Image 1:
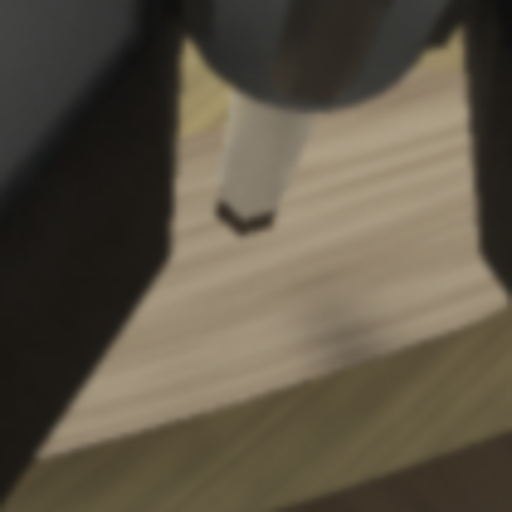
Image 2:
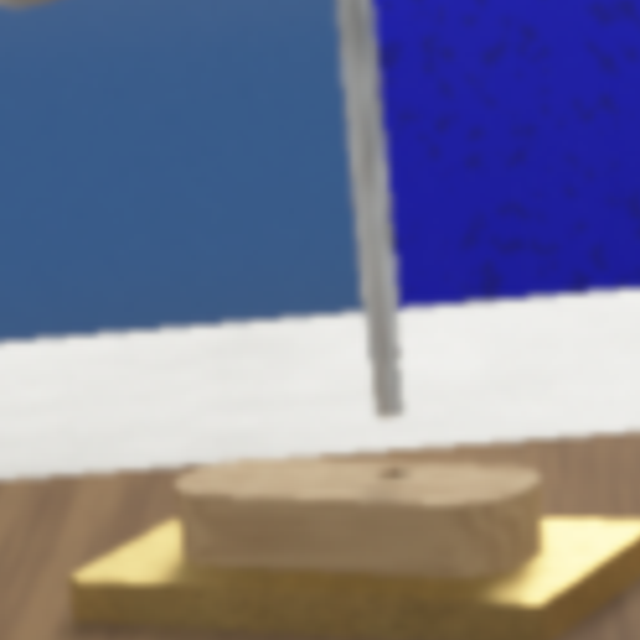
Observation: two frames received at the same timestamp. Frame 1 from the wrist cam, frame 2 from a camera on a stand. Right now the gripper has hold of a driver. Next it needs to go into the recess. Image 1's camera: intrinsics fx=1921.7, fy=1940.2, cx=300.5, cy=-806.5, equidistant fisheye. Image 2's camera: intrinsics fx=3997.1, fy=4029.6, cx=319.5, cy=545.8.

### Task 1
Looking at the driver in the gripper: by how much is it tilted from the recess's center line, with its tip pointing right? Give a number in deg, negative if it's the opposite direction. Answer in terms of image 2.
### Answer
0.0
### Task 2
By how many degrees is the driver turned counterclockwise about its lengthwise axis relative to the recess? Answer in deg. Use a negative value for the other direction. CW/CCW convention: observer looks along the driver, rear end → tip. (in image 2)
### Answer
0.0
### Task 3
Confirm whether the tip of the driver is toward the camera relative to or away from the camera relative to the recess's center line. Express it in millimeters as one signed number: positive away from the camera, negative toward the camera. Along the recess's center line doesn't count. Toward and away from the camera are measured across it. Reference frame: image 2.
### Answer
+0.2
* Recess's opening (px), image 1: [247, 205]
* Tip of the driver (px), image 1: [251, 188]
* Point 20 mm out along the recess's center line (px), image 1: [256, 175]
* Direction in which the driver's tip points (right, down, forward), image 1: [-0.06, 0.60, 0.79]
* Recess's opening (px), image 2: [394, 473]
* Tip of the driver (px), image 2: [389, 414]
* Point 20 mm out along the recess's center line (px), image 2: [384, 360]
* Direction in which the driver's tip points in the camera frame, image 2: [0.09, 0.96, 0.26]
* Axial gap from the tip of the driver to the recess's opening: 10.4 mm
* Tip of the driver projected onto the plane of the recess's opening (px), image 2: [394, 473]
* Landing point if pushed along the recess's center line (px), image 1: [246, 202]
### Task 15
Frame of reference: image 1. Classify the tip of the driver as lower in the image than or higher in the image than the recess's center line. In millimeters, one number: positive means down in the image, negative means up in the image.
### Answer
-0.2
